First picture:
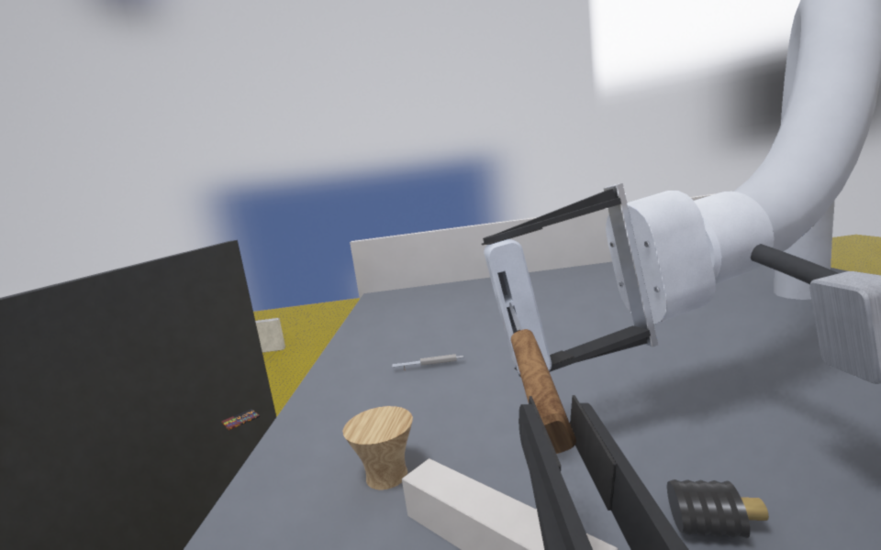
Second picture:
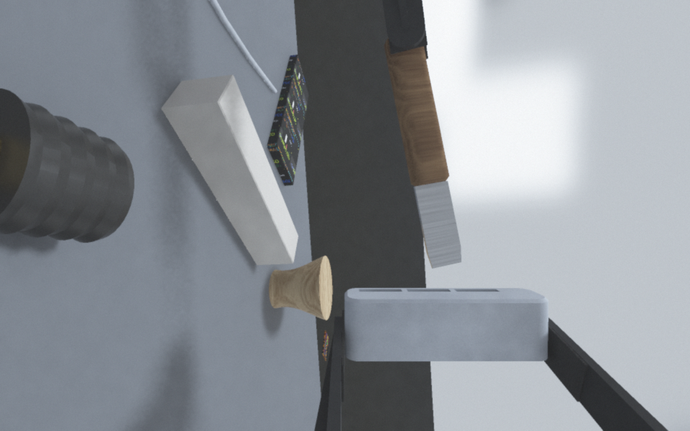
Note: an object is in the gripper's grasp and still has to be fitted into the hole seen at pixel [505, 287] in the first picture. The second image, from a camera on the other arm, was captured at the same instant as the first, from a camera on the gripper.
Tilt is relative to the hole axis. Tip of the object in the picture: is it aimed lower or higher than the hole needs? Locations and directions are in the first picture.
higher
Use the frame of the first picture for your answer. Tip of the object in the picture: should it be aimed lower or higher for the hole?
lower
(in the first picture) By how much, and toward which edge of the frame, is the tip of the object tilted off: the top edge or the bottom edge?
11° toward the top edge
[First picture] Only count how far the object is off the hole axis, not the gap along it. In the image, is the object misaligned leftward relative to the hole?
No
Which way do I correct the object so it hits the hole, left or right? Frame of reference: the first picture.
left
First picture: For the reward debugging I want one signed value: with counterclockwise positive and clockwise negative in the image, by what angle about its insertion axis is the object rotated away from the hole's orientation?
10°
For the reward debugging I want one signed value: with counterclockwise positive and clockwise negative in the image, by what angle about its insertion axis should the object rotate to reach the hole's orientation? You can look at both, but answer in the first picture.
-10°
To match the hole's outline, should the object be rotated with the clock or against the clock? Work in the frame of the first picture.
with
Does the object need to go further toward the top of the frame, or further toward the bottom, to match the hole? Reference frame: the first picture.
Further toward the top
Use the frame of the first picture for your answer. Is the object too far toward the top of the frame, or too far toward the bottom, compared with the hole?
Too far toward the bottom
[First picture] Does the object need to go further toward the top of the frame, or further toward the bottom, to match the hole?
Further toward the top
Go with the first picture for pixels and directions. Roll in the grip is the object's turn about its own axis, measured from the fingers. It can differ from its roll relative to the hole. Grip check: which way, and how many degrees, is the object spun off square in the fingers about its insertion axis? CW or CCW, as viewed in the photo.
CCW 25°
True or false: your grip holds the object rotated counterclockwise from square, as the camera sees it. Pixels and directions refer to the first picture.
True
